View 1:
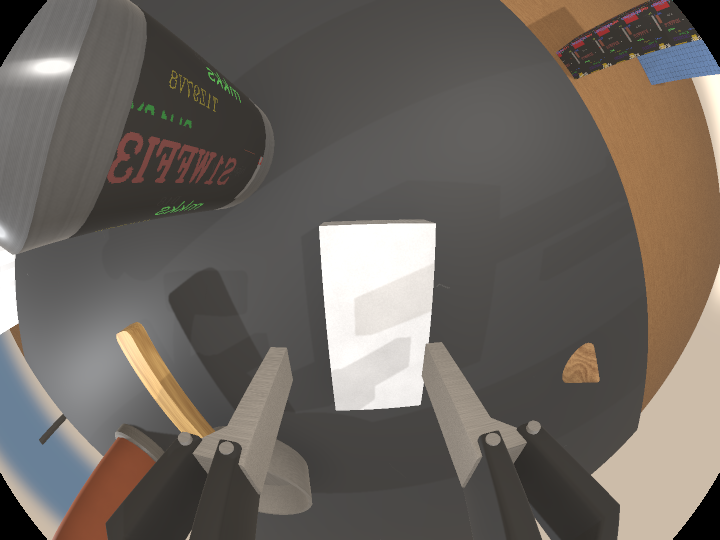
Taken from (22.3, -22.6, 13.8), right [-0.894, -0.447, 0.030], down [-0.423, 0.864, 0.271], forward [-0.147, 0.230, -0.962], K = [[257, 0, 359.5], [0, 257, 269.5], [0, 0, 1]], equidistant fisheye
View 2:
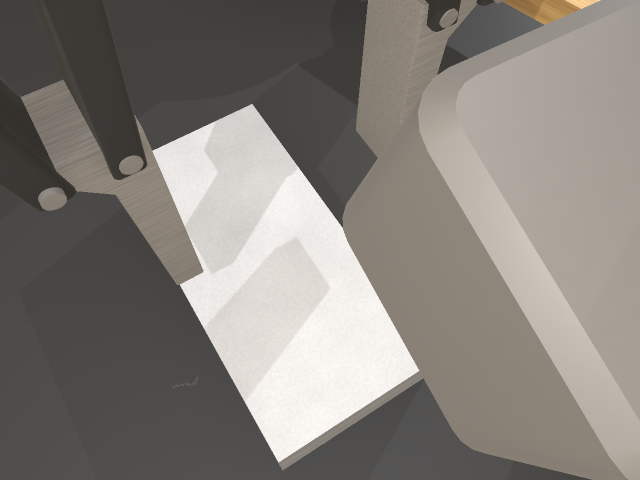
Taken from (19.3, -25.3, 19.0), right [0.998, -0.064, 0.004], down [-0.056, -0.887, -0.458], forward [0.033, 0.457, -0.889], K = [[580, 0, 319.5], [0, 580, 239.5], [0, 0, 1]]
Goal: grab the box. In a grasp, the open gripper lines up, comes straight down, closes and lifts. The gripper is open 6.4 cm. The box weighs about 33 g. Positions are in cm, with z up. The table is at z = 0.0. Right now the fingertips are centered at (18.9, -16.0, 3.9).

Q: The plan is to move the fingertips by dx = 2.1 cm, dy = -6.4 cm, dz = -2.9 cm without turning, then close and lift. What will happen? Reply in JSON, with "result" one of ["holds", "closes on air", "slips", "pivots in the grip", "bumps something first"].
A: {"result": "holds"}

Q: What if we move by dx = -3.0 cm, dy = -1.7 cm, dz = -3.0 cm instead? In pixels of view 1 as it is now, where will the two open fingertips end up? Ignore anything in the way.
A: (359, 332) and (465, 325)

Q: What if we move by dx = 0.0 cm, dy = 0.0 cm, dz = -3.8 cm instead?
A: (303, 327) and (408, 324)
